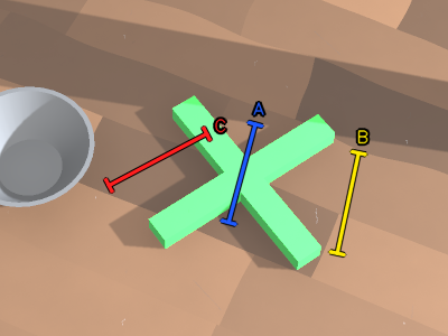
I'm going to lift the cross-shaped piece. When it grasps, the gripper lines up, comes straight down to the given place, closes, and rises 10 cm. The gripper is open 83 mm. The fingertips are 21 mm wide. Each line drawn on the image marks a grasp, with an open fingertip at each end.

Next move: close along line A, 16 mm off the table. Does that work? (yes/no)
no
